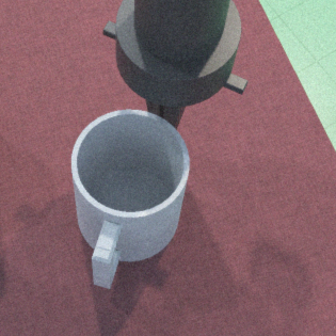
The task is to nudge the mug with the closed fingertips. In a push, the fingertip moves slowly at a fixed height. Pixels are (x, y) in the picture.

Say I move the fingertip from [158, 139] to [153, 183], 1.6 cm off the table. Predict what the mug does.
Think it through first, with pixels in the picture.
In the picture, it goes mostly down.
The center of mass is at [126, 200]. Projected to the push's height, it's at [126, 212].
The push's line passes right of the center of mass.
Pushing down, right of the center of mass, turns it clockwise.
Answer: It slides, and turns clockwise by about 5° (seen from above).
